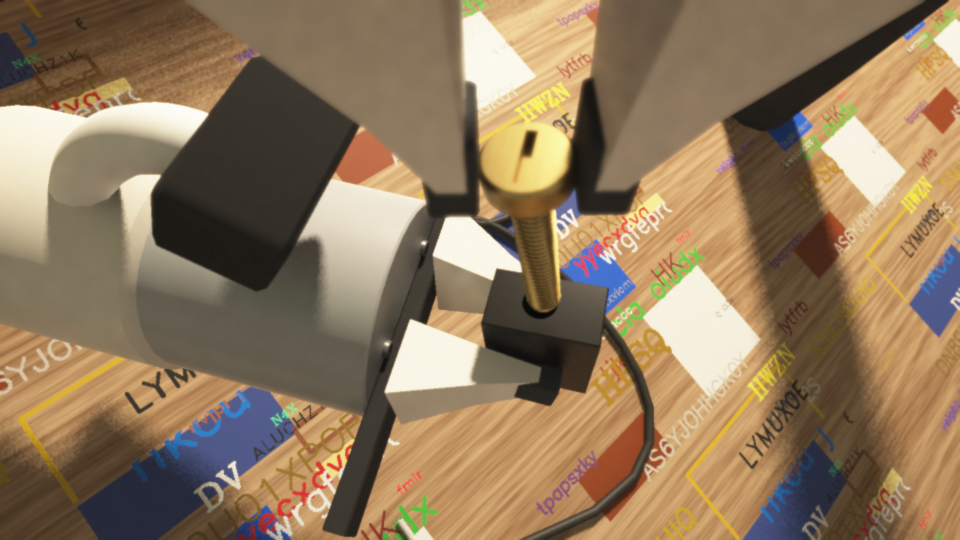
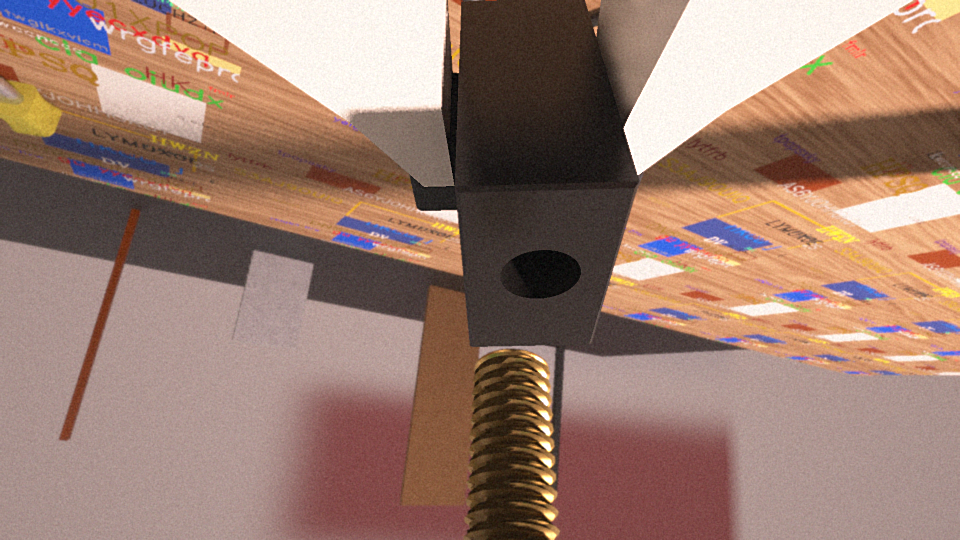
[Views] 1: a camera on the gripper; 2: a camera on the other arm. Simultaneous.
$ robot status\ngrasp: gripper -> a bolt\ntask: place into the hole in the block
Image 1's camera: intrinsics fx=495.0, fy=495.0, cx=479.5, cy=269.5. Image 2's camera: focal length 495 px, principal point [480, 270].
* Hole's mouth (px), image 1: [539, 303]
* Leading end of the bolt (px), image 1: [543, 297]
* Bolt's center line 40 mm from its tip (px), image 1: [530, 194]
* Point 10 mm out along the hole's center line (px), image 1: [540, 284]
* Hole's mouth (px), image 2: [540, 275]
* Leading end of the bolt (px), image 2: [511, 367]
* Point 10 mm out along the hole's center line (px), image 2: [548, 353]
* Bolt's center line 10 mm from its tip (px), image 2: [511, 464]
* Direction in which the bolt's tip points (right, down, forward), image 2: [0.04, -0.74, 0.67]
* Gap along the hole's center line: 10.8 mm
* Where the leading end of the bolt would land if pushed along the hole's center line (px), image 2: [507, 283]
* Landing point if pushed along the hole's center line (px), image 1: [542, 316]
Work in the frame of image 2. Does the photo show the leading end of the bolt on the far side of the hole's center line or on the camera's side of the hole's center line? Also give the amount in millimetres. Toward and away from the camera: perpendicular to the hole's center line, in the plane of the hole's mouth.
Far side, 1.1 mm
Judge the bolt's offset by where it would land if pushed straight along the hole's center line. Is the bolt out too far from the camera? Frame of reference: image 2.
Yes
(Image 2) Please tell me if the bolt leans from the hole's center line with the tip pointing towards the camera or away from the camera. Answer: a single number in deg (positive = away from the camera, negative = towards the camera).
4
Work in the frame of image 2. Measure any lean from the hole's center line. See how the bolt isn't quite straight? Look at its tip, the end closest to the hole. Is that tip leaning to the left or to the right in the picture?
Right
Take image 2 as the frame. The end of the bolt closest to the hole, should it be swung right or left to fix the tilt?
It should be swung left.
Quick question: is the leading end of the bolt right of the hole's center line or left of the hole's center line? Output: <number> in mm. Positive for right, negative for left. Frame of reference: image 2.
-3.9
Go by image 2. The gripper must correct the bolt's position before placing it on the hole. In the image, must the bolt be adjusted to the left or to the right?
To the right
